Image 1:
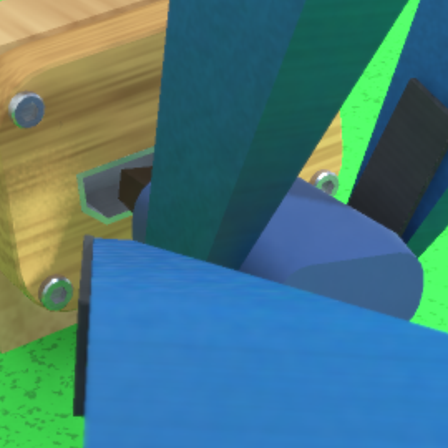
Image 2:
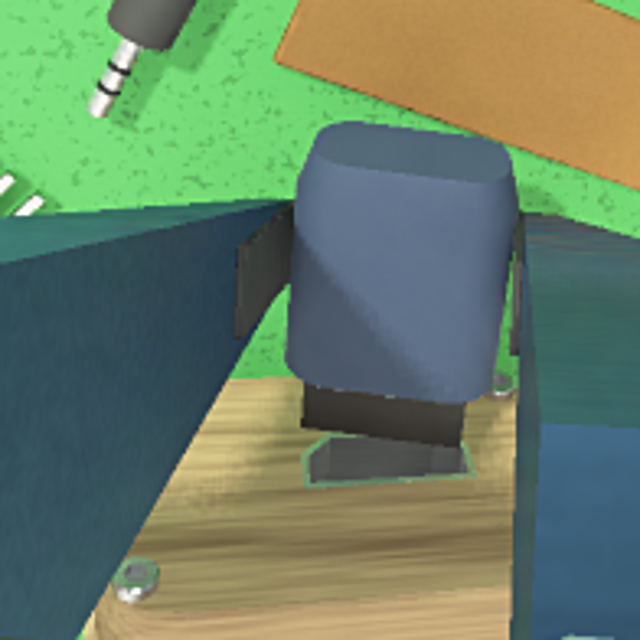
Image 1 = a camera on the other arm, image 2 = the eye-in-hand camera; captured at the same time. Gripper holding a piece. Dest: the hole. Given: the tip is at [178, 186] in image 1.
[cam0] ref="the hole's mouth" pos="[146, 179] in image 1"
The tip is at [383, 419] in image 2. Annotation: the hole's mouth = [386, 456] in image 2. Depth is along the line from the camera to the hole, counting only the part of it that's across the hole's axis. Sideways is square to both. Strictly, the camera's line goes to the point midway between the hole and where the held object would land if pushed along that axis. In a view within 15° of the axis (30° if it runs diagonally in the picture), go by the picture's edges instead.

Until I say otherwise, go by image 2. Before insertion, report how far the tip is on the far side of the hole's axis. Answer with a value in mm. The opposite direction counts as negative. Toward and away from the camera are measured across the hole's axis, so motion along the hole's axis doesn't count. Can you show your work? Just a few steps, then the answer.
Image 2: tip at [383, 419], hole at [386, 456]
Image 1: tip at [178, 186], hole at [146, 179]
Let g be the gap along the axis, d the offset away from image 2's camera, and s the offset to the right in image 2
s ≈ -1.0 mm
In image 2 it looks 4.8 mm out along the axis: 0.73 g + 0.68 d = 4.8
In image 1 it looks -1.8 mm across the axis (down is positive): 0.8 d + 0.6 s = -1.8
Solving: g = 8.0 mm, d = -1.5 mm
Final answer: -1.5
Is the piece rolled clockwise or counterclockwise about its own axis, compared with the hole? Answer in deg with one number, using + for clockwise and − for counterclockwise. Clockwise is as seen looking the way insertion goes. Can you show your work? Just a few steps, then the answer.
Across its tip, its midline runs from [305, 409] to [461, 429]
Matched to the hole, that would run from [304, 423] to [460, 416]
So it's rolled about 14° clockwise
Final answer: 14
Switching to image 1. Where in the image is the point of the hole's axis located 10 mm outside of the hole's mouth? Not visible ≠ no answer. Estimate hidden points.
[179, 201]
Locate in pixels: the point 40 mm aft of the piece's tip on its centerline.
[337, 292]
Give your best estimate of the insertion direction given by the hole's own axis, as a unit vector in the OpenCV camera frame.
[-0.46, -0.25, 0.85]
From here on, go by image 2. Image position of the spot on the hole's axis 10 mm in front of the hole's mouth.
[392, 400]
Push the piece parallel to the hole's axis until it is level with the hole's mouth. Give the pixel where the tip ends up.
[379, 463]
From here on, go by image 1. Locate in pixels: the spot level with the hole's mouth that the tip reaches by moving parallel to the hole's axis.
[152, 169]
